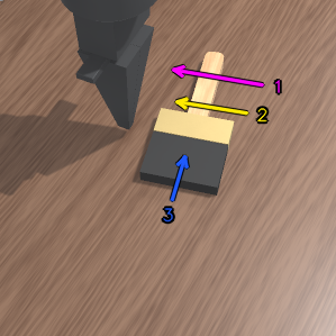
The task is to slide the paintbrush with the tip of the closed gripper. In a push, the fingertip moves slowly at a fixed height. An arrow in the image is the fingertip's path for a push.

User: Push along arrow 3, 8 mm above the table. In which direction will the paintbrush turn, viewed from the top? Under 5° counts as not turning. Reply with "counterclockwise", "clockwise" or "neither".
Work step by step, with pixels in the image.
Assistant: The push goes from (172, 199) to (184, 157).
In the image, it goes mostly up.
The center of mass is at (194, 129).
The push's line passes through the center of mass.
Pushing up, through the center of mass, slides it with almost no turn.
Answer: neither
